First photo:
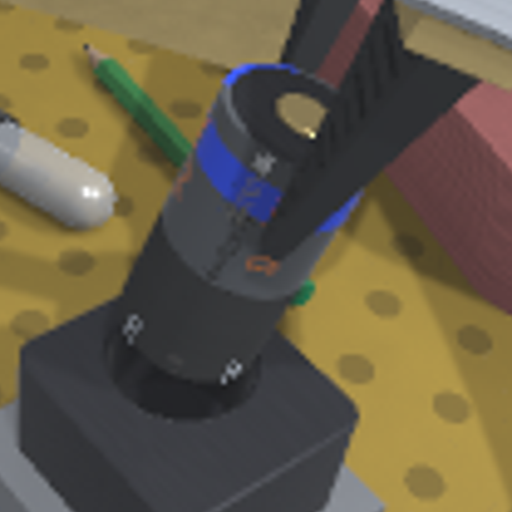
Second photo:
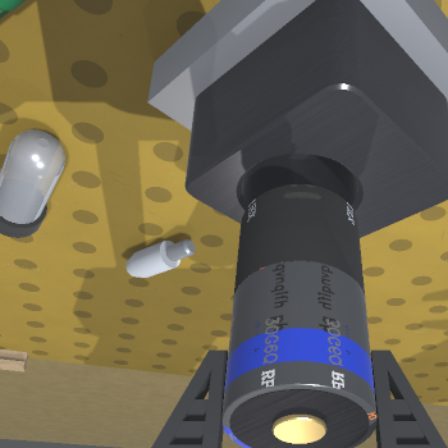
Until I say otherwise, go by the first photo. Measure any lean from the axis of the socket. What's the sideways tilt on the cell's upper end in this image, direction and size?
Right, 15°

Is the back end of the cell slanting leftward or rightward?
It slants rightward.

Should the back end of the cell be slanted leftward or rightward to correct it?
It should be slanted leftward.
